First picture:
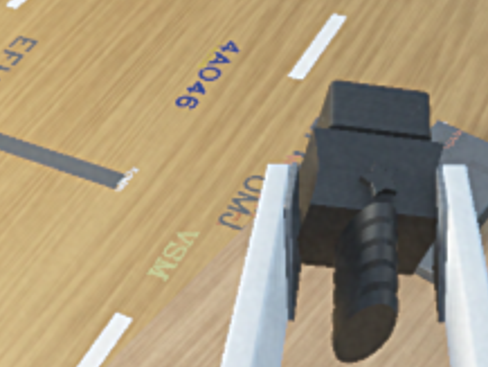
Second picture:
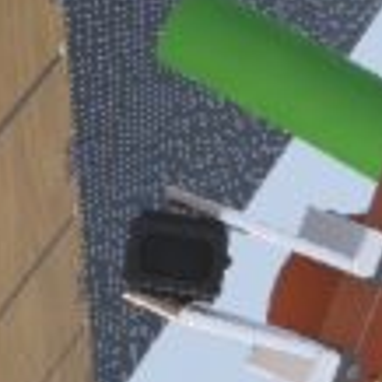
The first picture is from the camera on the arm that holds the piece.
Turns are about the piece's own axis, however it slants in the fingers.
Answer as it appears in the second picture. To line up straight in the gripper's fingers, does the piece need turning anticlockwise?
No
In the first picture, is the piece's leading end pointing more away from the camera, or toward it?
Away
